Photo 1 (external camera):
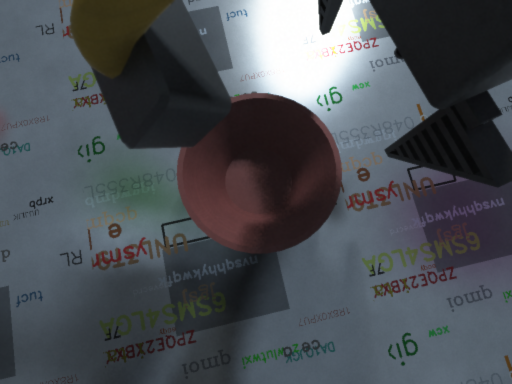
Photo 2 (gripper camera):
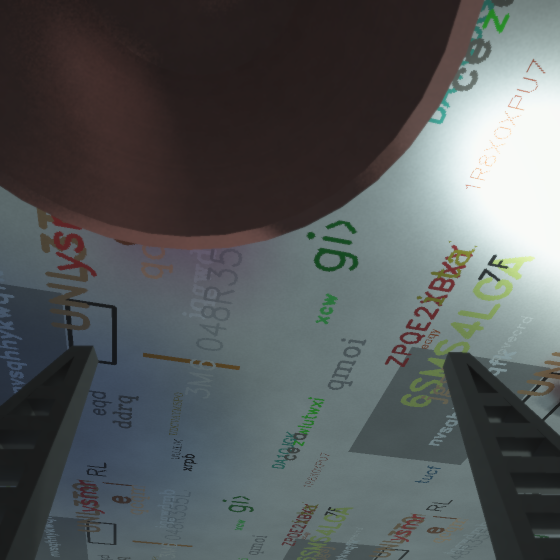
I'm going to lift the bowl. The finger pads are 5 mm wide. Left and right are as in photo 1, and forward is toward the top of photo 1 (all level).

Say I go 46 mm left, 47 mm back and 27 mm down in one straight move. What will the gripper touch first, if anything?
The bowl
